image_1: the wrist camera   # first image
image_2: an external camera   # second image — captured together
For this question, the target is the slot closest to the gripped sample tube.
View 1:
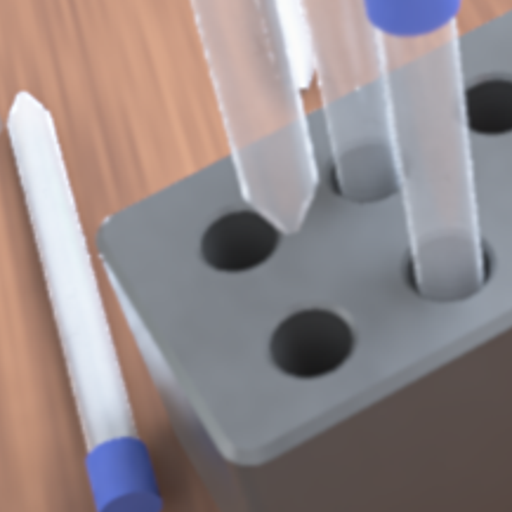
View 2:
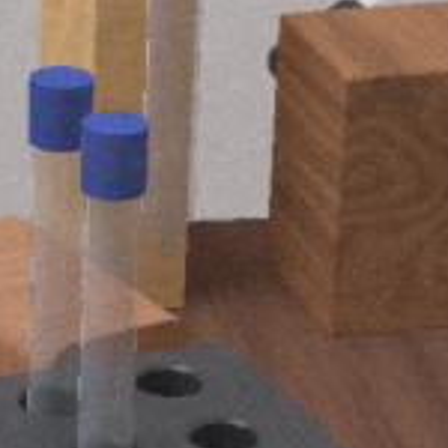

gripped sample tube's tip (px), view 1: (290, 226)
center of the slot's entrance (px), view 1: (310, 339)
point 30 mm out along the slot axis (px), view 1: (267, 179)
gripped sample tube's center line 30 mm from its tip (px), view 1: (242, 30)
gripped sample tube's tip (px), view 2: (167, 255)
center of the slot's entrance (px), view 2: (168, 380)
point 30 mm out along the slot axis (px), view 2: (176, 207)
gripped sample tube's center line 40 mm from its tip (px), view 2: (174, 15)
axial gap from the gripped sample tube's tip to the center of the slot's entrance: 22 mm
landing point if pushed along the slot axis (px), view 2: (162, 380)
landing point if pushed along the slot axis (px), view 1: (318, 337)
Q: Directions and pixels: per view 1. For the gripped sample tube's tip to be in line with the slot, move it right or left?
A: left
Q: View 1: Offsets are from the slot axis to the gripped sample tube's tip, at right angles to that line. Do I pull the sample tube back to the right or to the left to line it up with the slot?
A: left
